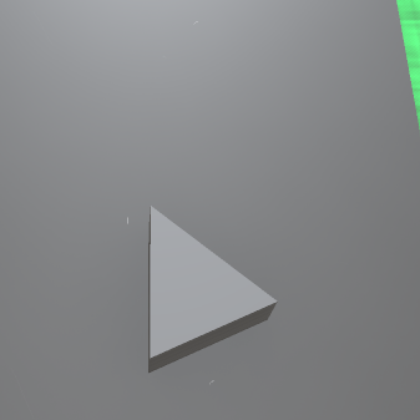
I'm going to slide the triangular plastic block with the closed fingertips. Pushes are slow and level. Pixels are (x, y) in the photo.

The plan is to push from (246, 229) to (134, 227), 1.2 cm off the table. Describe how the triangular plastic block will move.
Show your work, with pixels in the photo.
In the photo, it goes mostly left.
The center of mass is at (190, 296).
The push's line passes above the center of mass.
Pushing left, above the center of mass, turns it counterclockwise.
Answer: It slides, and turns counterclockwise by about 15° (seen from above).
